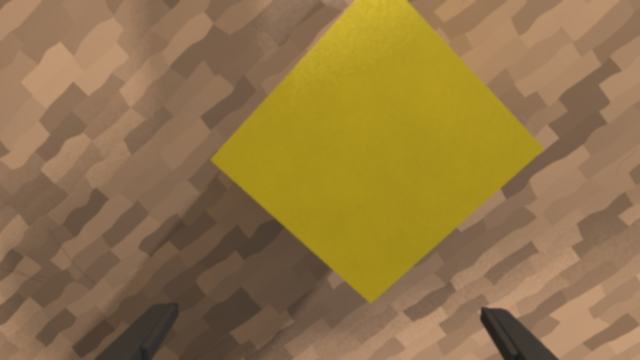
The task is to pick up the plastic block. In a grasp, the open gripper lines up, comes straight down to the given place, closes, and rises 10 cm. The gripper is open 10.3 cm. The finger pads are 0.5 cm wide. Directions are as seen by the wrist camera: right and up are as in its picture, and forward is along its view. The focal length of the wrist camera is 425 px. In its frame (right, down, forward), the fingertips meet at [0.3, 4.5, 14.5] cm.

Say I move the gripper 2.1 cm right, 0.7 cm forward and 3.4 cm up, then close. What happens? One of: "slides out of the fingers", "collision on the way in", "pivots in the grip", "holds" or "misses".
slides out of the fingers
